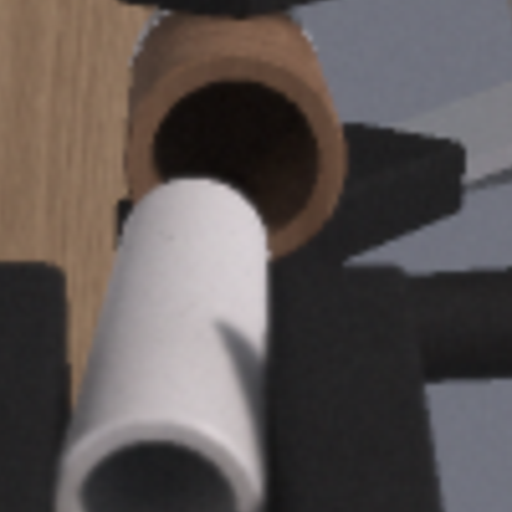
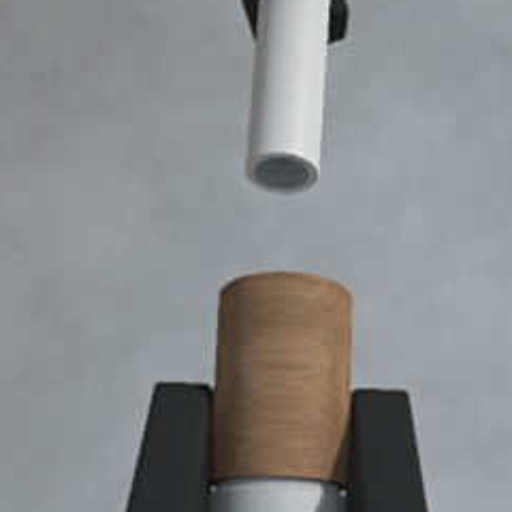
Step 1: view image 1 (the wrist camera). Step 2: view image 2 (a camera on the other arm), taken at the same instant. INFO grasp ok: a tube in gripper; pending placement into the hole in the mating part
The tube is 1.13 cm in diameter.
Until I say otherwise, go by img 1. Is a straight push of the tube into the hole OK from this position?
Not yet. Swing the tube's rear end 3° to the right, pivoting on its tip. Move the tube 3.8 mm to the right and 1.3 mm toward the top of the picture. Then push it straight in.
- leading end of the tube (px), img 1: (193, 250)
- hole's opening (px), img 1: (234, 163)
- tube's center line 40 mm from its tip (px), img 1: (168, 435)
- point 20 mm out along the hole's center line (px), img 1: (243, 229)
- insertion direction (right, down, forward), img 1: [-0.03, -0.37, 0.93]
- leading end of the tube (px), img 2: (281, 174)
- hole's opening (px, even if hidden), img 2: (285, 296)
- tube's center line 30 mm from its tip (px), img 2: (293, 8)
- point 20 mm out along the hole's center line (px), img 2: (290, 169)
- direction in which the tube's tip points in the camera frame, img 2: [-0.07, 0.97, -0.24]
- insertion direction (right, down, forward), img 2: [-0.04, 0.98, -0.19]
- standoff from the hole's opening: 21.3 mm
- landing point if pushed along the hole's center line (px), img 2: (276, 306)
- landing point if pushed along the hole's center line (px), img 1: (190, 178)

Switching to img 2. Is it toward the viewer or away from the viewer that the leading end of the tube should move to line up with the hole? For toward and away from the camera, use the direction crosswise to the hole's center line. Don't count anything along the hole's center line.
toward

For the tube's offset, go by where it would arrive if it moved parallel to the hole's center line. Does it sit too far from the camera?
Yes.
